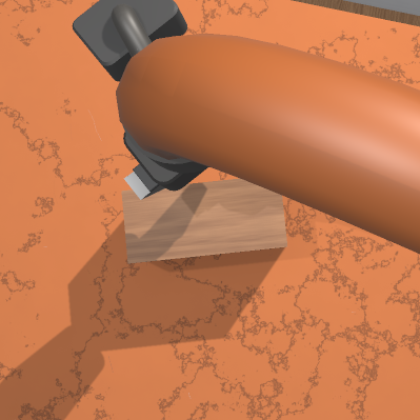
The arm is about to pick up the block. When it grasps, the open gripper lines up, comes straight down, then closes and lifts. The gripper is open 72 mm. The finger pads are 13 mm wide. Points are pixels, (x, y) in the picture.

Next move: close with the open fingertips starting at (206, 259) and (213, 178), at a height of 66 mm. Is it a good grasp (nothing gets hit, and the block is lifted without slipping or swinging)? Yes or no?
Yes
